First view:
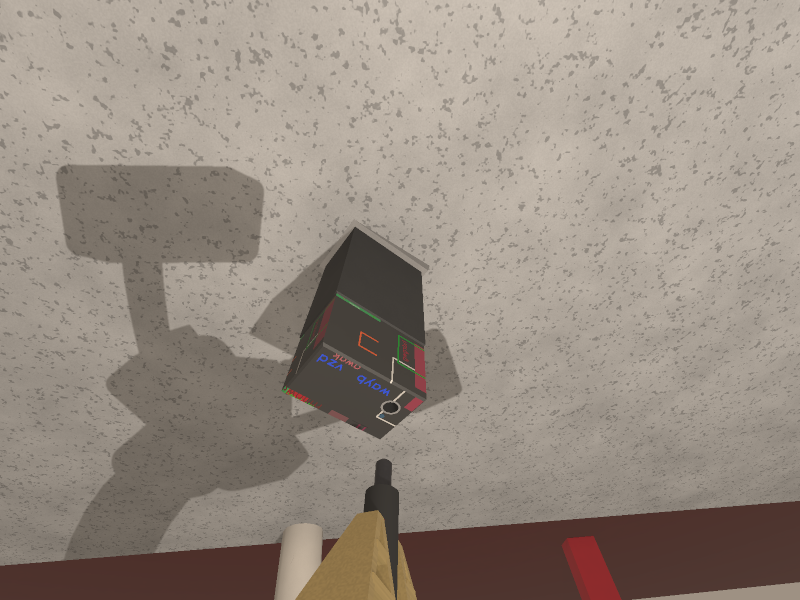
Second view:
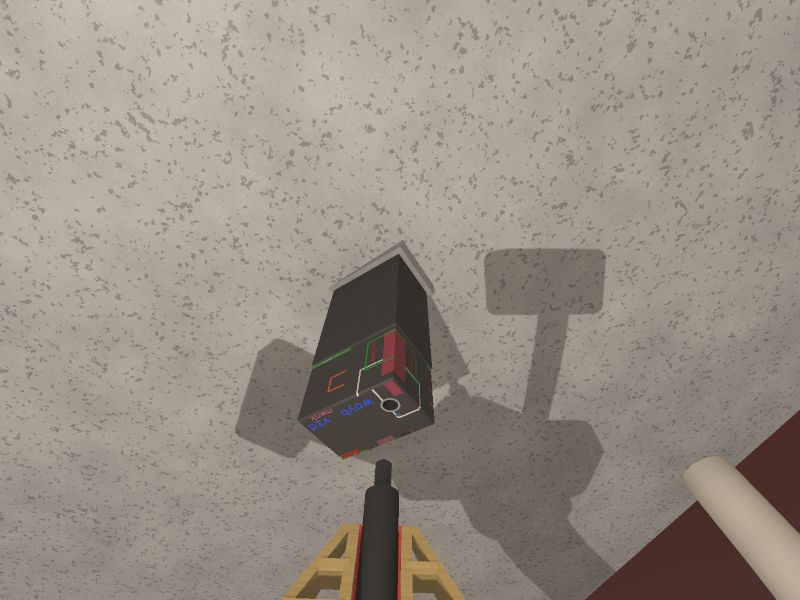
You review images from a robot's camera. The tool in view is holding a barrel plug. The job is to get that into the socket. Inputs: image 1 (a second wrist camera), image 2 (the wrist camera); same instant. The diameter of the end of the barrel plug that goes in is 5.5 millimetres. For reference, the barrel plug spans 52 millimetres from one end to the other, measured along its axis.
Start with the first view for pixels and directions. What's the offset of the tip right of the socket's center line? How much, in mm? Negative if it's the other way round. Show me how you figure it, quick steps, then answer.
Tip at (384, 462), socket at (390, 407)
Gap along the axis ≈ 24.3 mm
Pushed straight in, it lands at (387, 405)
Its miss has a component of 3.3 px left
Scale that way ≈ 2.58 px/mm
Offset = 3.3 / 2.58 = 1.3 mm
Answer: -1.3
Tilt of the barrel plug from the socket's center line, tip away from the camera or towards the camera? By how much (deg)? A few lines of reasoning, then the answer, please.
Tip at (384, 462)
10 mm back along its center line: (382, 490)
If it were straight, that would be at (382, 490)
The difference has a component of 0.1 px away from the camera
At about 1.8 px/mm, that's 0.1 / 1.8 = 0.1 mm
Its back end leans asin(0.1 / 10) = 1° that way, so its tip points towards the camera
Answer: 1 degree towards
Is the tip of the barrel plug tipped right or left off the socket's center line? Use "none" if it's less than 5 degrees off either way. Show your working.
Tip at (384, 462)
10 mm back along its center line: (382, 490)
If it were straight, that would be at (382, 490)
The difference has a component of 0.1 px right
At about 3.19 px/mm, that's 0.1 / 3.19 = 0.0 mm
Its back end leans asin(0.0 / 10) = 0° that way
Answer: none
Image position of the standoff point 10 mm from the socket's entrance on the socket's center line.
(389, 428)
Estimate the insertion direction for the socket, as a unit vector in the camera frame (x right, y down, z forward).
[0.02, -0.55, 0.83]
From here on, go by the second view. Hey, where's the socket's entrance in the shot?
(390, 405)
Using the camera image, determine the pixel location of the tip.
(383, 462)
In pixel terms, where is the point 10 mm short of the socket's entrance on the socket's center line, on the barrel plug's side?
(389, 426)
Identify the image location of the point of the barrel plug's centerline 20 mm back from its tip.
(380, 523)
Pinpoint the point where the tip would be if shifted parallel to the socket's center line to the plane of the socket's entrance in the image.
(387, 406)
